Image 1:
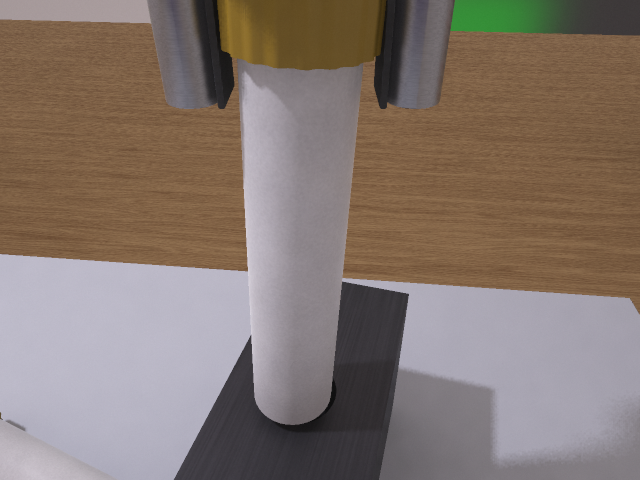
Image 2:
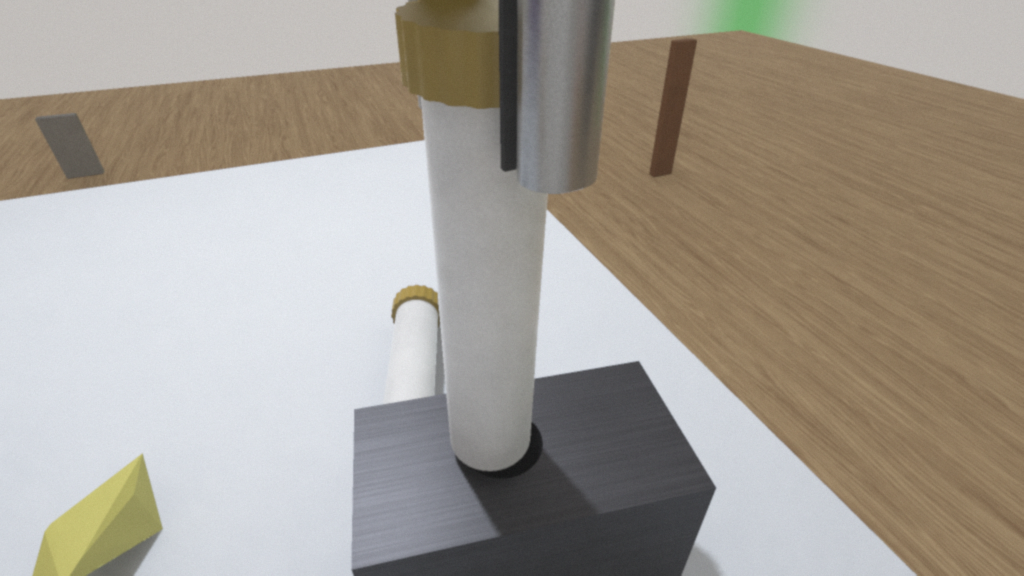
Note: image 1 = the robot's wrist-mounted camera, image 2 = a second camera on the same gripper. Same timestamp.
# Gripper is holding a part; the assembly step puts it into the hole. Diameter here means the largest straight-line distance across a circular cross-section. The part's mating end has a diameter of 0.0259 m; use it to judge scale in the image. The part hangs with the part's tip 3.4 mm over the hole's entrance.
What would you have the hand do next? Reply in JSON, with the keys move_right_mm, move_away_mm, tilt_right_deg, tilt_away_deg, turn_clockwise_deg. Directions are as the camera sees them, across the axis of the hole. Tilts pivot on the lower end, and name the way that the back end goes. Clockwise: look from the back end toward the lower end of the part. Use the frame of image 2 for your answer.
{"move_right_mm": 3.9, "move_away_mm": 0.1, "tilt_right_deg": -1, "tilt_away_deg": 2, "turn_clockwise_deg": 0}
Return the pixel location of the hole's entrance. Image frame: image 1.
(298, 389)
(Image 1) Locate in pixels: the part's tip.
(292, 392)
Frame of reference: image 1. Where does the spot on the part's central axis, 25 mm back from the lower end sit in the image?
(293, 342)
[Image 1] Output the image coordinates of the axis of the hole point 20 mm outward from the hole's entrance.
(296, 351)
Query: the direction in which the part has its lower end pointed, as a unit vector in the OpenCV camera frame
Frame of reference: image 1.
[-0.05, 0.81, 0.59]
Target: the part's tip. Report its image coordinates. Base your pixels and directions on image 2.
(490, 436)
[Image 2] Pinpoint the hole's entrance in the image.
(502, 442)
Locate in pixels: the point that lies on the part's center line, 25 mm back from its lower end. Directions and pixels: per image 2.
(490, 386)
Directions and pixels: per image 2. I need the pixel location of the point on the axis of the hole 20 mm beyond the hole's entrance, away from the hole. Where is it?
(501, 401)
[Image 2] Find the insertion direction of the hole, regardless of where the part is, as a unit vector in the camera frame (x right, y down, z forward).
[0.00, 0.81, 0.59]
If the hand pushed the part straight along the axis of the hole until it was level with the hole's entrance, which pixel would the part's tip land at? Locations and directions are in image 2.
(490, 443)
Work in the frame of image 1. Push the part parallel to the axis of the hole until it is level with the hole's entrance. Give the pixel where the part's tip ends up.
(293, 398)
